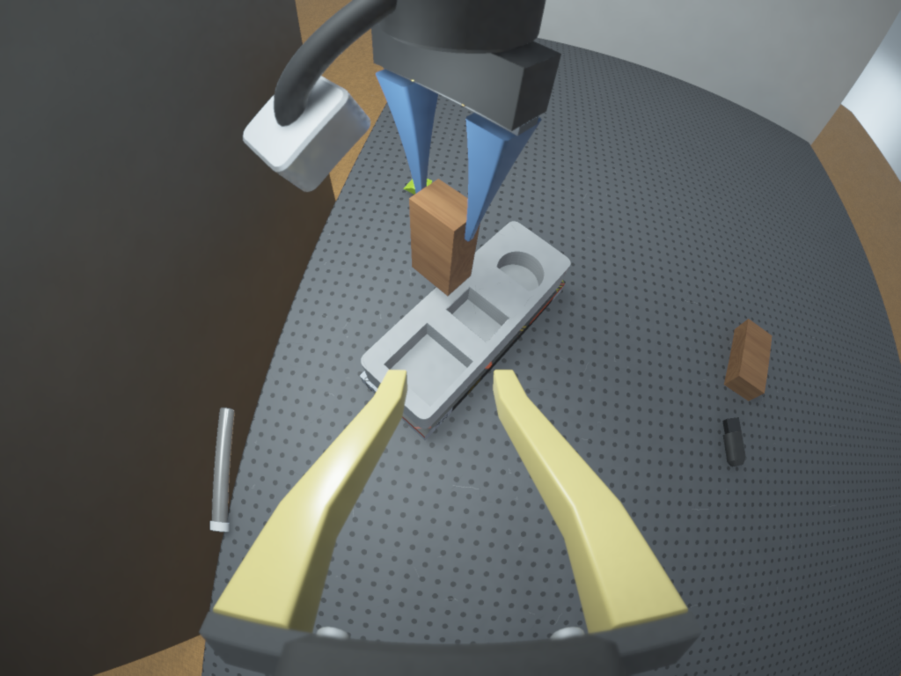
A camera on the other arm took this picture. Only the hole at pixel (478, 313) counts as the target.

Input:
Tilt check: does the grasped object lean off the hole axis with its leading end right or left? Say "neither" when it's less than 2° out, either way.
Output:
neither
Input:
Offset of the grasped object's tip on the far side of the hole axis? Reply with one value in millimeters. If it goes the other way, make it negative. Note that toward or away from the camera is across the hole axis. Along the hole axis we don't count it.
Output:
+26
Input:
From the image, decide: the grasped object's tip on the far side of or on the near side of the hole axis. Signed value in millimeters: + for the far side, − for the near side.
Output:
+26
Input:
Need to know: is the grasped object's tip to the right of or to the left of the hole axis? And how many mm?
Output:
34 mm left
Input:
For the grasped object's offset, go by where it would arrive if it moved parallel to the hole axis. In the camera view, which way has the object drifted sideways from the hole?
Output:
To the left
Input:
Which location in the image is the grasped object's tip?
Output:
[441, 271]
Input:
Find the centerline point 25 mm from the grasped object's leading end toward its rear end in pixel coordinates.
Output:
[442, 252]
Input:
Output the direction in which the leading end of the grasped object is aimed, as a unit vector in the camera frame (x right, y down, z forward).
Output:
[-0.05, 0.42, 0.91]
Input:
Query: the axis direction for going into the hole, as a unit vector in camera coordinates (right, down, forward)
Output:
[-0.05, 0.42, 0.91]
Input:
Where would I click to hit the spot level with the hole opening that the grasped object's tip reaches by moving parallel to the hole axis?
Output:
[440, 280]
